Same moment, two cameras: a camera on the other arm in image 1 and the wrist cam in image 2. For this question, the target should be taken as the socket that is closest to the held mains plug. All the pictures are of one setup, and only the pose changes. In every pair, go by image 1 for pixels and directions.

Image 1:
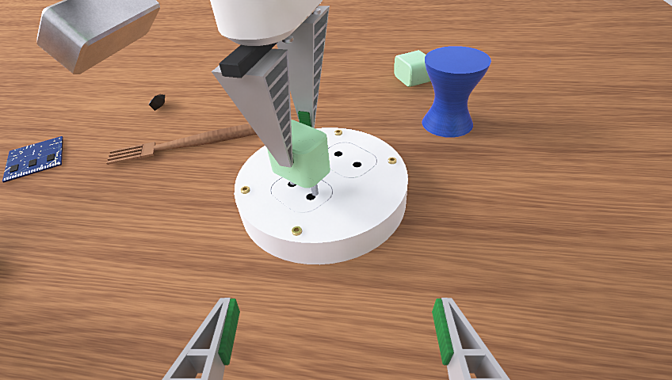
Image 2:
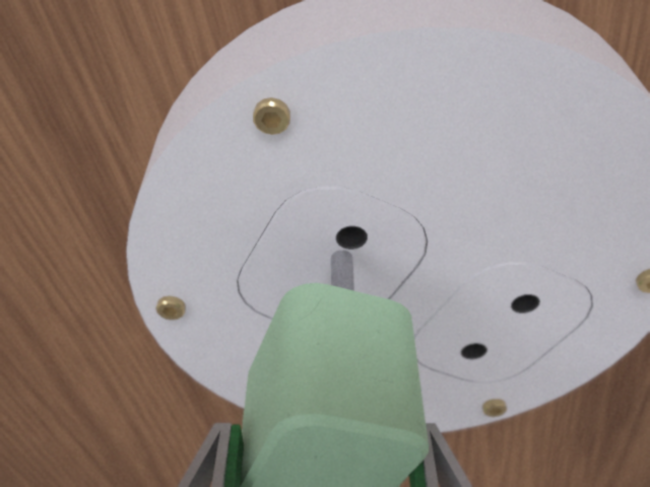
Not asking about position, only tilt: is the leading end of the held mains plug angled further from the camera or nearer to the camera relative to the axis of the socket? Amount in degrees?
further, 0.6°
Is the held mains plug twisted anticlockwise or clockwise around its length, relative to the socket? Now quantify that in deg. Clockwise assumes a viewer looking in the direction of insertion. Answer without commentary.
anticlockwise, 7.9°
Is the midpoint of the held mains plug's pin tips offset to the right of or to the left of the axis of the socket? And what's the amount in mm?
right, 2.0 mm
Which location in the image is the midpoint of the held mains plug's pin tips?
(304,188)
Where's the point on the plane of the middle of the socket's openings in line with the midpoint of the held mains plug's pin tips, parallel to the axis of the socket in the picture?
(304,191)
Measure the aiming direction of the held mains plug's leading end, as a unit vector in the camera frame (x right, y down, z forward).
[0.07, 0.73, 0.68]

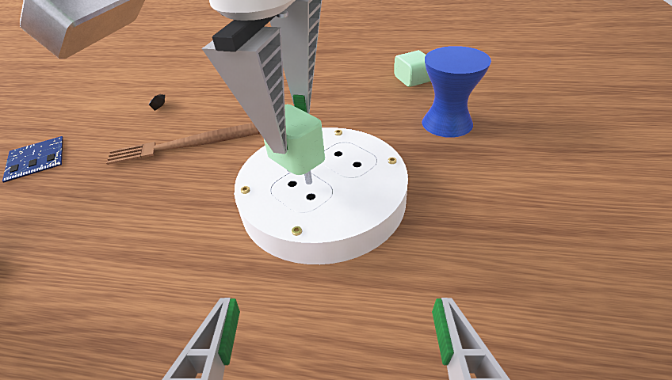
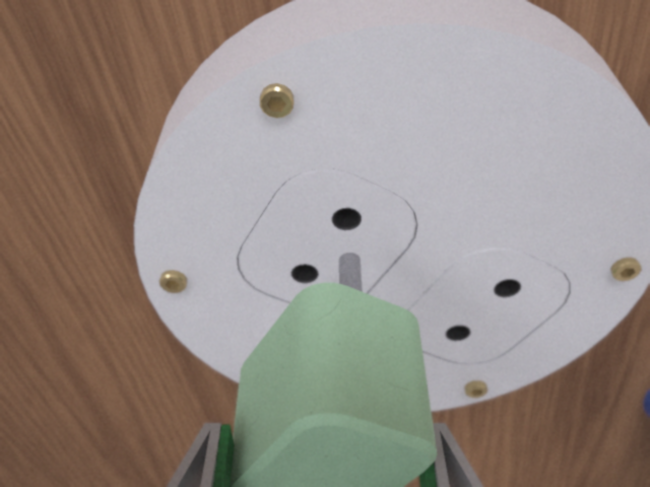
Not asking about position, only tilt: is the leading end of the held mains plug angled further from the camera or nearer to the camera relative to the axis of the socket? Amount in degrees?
0.0°
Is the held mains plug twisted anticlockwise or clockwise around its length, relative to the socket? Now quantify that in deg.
0.0°
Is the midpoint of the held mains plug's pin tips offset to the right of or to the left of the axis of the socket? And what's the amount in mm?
right, 0.2 mm
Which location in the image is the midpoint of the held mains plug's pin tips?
(299,176)
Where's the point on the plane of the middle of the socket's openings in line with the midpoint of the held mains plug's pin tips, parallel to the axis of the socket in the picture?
(301,189)
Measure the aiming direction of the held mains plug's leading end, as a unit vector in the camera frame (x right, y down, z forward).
[0.07, 0.73, 0.68]

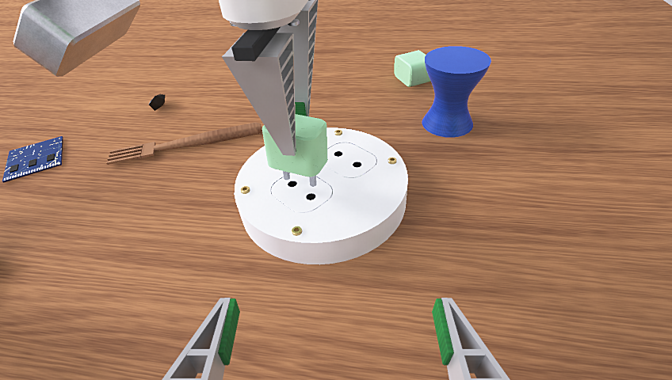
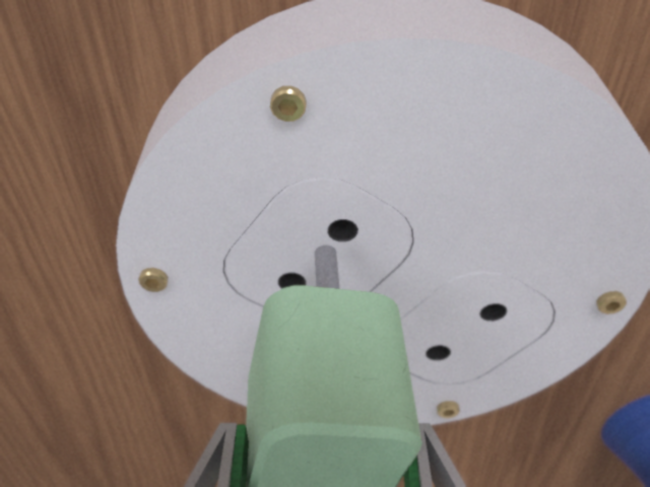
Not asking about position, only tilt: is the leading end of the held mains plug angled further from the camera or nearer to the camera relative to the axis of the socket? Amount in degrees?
nearer, 1.9°
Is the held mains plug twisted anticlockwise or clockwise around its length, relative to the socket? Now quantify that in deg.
anticlockwise, 24.0°
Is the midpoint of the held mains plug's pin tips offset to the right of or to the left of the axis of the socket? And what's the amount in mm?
0.0 mm
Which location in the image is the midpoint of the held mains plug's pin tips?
(299,181)
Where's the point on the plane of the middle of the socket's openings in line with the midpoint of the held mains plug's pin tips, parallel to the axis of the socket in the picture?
(301,190)
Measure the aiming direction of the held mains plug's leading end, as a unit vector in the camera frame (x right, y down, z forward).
[0.01, 0.76, 0.65]

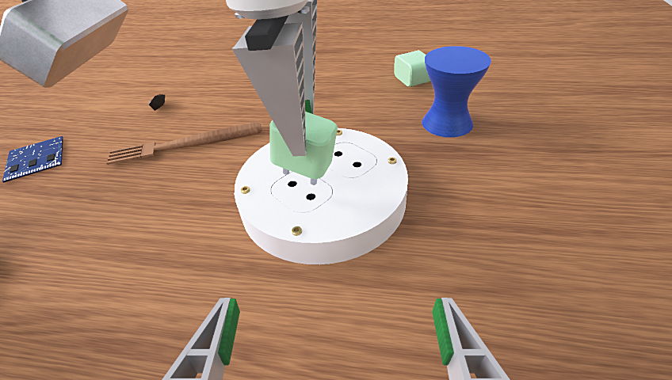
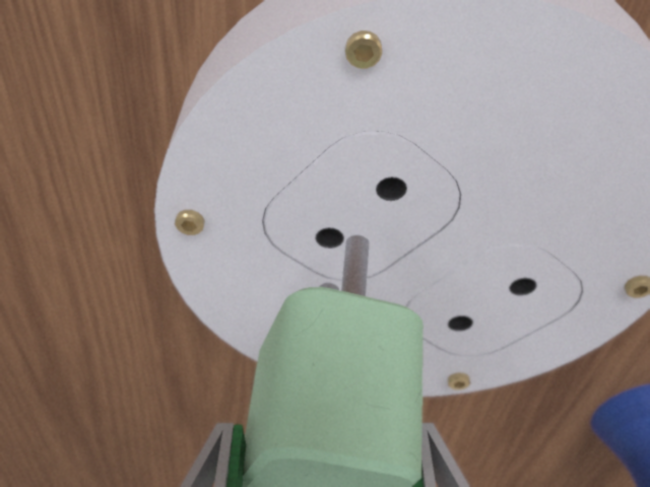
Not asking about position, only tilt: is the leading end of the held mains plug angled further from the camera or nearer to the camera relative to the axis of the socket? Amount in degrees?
further, 7.0°
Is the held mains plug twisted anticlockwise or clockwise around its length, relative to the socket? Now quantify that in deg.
anticlockwise, 24.5°
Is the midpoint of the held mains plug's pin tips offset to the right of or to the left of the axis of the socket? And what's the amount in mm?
right, 0.3 mm
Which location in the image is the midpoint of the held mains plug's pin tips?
(299,178)
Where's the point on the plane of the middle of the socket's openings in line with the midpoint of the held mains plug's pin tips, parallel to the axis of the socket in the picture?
(302,193)
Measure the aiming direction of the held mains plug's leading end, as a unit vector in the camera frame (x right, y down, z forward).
[-0.13, 0.67, 0.73]

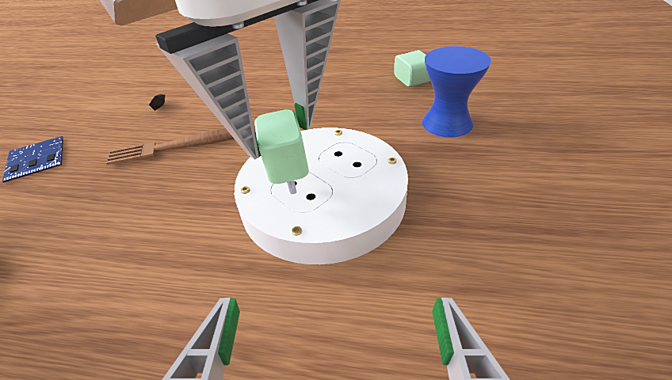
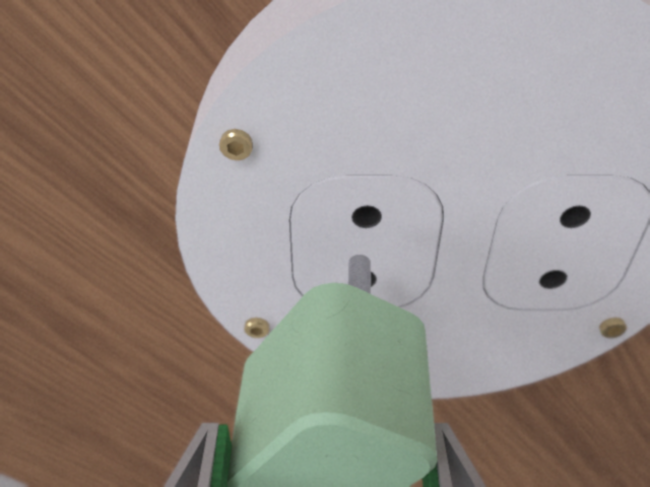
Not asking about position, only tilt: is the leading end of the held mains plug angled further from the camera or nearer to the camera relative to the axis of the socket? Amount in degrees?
further, 1.2°
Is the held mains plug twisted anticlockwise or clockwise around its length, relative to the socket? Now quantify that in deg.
clockwise, 31.3°
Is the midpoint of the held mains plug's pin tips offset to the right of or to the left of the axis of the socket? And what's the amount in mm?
left, 5.6 mm
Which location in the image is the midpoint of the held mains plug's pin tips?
(291,182)
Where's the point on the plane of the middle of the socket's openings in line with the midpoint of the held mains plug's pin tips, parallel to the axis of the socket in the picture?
(293,195)
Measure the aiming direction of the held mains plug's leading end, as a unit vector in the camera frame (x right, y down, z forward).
[0.10, 0.71, 0.70]

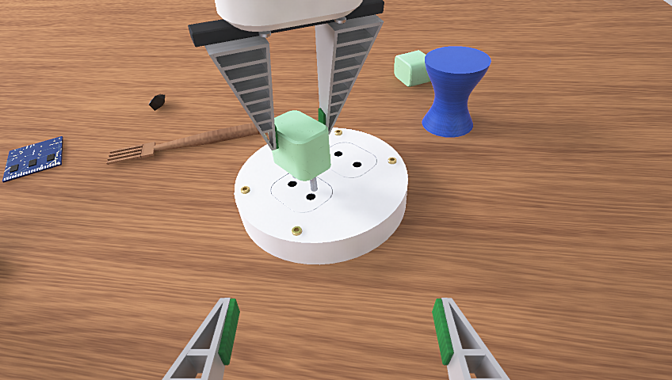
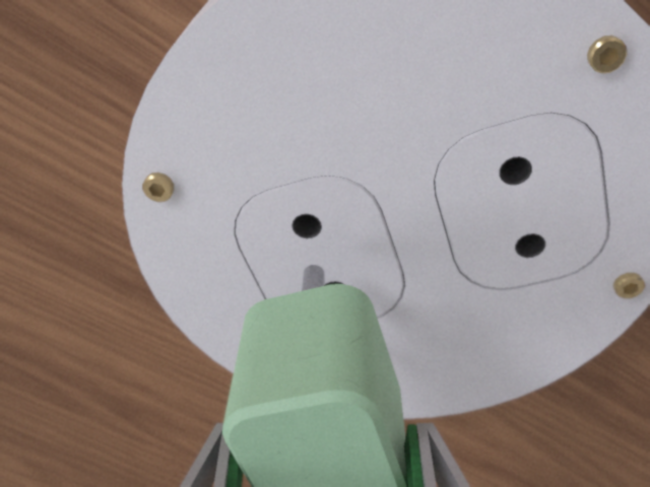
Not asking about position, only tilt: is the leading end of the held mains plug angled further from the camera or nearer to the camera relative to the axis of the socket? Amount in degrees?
nearer, 2.3°
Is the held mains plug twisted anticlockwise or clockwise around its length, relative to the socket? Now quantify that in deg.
clockwise, 2.3°
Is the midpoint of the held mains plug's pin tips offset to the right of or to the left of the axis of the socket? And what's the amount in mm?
right, 3.0 mm
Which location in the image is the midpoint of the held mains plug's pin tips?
(304,183)
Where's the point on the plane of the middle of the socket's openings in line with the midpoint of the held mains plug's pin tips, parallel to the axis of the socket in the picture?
(306,193)
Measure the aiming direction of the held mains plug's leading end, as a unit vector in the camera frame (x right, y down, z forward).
[0.06, 0.76, 0.65]
